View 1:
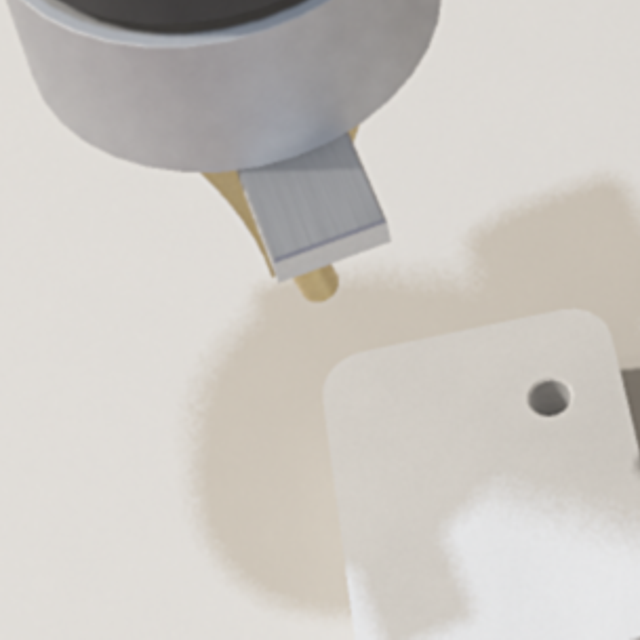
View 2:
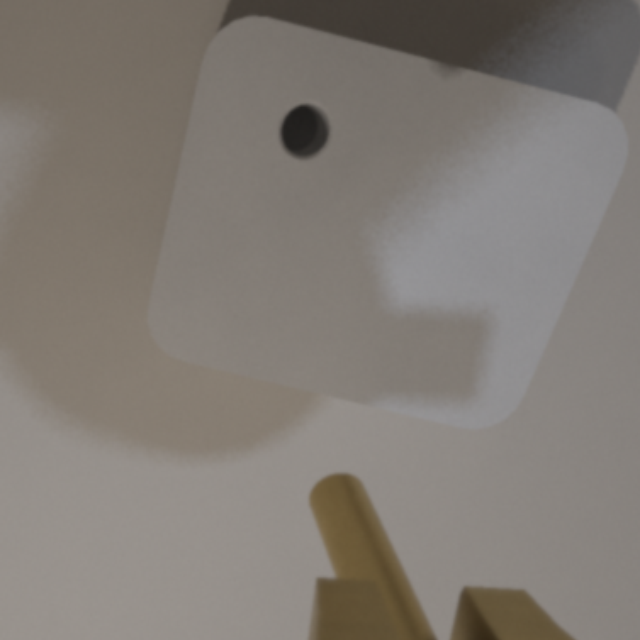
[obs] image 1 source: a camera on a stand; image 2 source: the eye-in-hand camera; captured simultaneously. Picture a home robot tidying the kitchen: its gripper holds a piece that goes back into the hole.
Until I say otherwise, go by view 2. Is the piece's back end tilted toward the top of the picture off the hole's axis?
No

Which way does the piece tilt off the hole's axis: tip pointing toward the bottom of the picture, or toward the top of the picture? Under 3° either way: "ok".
Up

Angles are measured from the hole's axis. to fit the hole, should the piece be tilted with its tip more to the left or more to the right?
right

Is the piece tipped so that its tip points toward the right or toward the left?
Its tip points toward the left.

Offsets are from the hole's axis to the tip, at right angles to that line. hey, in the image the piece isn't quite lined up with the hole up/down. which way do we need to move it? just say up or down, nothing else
up

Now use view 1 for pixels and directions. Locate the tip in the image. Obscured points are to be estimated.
(320, 286)

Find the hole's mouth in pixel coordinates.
(550, 396)

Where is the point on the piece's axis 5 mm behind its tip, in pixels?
(314, 275)

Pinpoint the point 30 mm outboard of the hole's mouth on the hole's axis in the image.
(540, 318)

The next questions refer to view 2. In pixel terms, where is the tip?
(335, 492)

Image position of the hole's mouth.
(305, 130)

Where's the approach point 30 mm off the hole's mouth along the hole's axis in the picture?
(323, 135)

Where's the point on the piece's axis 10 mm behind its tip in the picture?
(353, 536)

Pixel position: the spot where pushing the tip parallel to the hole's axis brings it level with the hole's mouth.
(293, 354)

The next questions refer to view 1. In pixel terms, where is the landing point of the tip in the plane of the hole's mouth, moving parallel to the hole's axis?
(366, 478)

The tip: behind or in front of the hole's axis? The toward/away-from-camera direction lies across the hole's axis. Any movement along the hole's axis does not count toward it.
In front
